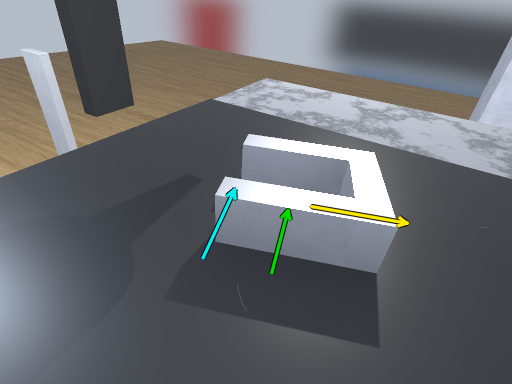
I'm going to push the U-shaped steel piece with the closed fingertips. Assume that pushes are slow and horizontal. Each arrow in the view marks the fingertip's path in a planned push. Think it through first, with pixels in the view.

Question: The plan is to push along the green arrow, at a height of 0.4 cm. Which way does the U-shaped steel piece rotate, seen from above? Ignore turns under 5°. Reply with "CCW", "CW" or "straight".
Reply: Center of mass: [313, 194]
Path: [271, 272] to [288, 210]
Looking along the push, its line passes 1.4 cm left of the center of mass.
Pushing on the left turns it clockwise.
Answer: CW
